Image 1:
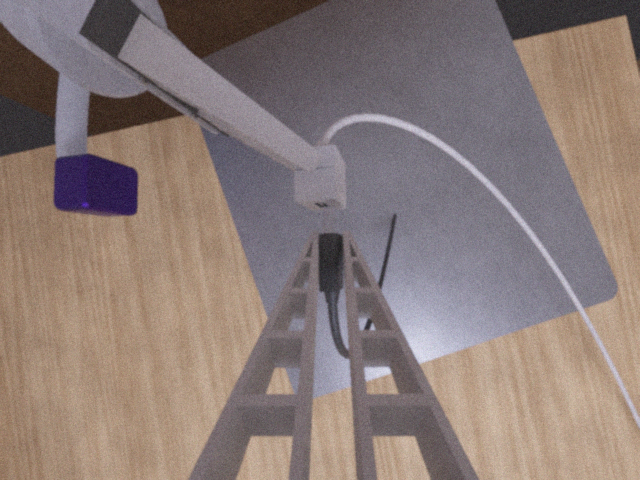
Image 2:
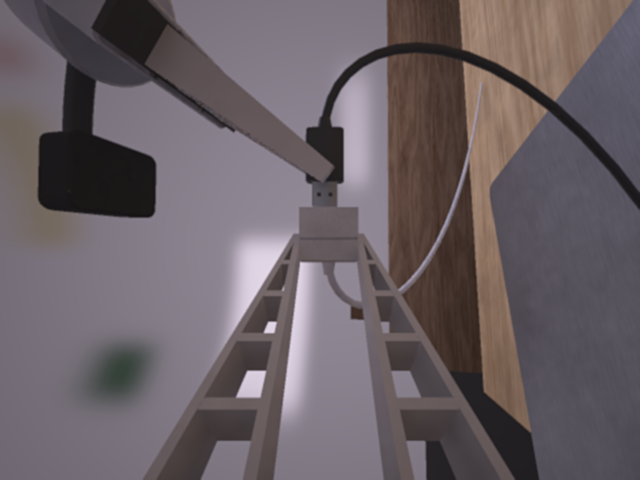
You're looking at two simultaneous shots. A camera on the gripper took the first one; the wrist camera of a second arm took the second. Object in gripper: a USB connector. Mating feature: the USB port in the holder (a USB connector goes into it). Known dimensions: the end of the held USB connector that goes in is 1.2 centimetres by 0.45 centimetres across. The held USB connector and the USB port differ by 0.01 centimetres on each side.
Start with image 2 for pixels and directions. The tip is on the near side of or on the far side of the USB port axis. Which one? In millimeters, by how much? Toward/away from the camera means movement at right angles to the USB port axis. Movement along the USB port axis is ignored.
far side, 4.6 mm

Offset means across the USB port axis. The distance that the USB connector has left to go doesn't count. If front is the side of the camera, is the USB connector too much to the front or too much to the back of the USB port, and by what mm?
Too much to the back, 4.6 mm.

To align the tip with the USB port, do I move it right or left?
right

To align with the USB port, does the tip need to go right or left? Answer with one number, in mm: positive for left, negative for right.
-1.8

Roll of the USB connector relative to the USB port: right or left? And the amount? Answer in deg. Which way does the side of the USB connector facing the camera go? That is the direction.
left, 1°

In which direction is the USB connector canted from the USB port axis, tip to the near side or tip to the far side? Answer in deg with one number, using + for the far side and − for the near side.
0

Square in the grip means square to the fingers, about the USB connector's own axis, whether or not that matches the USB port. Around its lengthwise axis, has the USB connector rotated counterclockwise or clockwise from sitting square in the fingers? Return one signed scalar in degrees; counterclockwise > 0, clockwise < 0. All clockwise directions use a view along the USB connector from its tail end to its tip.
+12
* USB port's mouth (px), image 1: (322, 205)
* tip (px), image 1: (331, 208)
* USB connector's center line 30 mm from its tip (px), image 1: (331, 273)
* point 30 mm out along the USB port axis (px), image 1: (322, 269)
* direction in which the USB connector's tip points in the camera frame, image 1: [-0.01, -1.00, 0.03]
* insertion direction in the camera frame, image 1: [-0.01, -1.00, 0.03]
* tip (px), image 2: (324, 207)
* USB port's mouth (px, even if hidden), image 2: (328, 209)
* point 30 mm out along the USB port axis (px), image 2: (328, 145)
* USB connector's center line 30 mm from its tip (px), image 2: (324, 145)
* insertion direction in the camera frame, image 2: [0.00, 1.00, -0.01]
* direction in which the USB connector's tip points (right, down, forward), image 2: [0.00, 1.00, -0.01]
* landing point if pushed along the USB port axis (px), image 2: (324, 211)
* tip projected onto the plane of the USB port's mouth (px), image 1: (331, 204)
